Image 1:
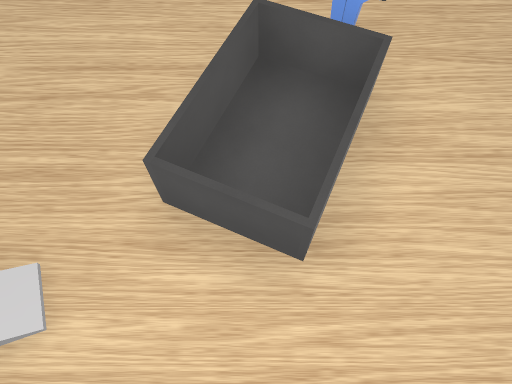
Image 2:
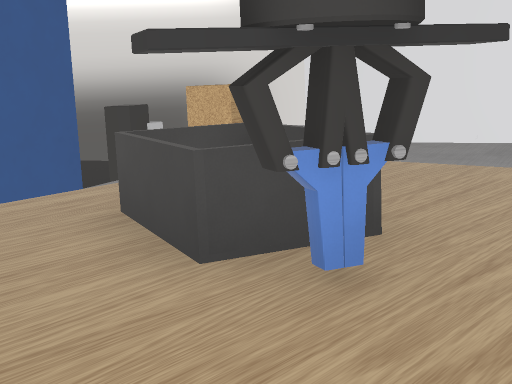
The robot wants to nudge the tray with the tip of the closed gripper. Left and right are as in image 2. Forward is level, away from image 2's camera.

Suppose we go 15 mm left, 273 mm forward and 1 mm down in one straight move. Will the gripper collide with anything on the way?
Yes
